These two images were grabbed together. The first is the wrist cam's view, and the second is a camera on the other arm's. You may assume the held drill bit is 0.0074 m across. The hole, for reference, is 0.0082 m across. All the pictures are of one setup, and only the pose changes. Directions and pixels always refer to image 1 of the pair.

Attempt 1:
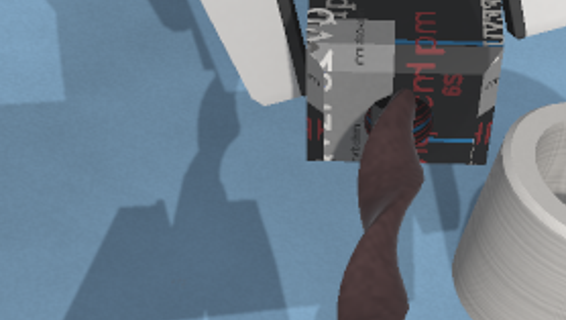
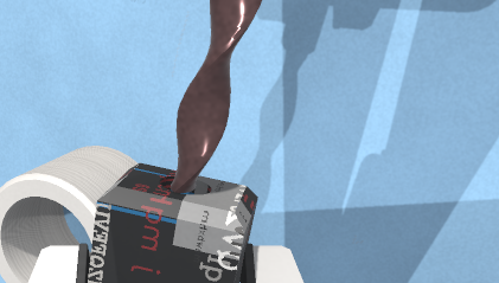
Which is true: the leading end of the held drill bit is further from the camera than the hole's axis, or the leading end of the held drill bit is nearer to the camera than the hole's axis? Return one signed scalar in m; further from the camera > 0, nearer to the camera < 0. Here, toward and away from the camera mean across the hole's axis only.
-0.0016
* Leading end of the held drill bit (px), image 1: (400, 113)
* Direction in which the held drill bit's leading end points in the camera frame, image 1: [0.14, -0.84, 0.53]

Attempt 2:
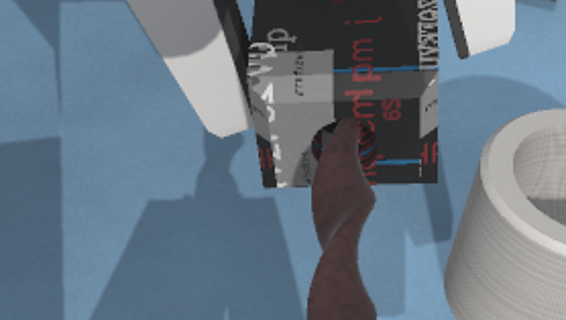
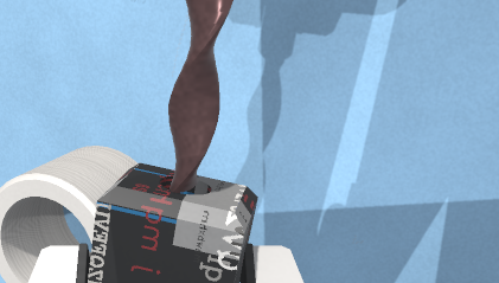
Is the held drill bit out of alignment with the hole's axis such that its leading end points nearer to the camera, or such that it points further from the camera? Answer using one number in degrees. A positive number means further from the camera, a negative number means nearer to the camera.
+6
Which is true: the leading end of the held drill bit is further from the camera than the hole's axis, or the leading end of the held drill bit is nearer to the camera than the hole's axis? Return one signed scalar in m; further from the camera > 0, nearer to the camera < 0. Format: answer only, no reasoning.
-0.0013
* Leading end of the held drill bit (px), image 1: (344, 142)
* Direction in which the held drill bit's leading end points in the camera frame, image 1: [0.03, -0.78, 0.62]
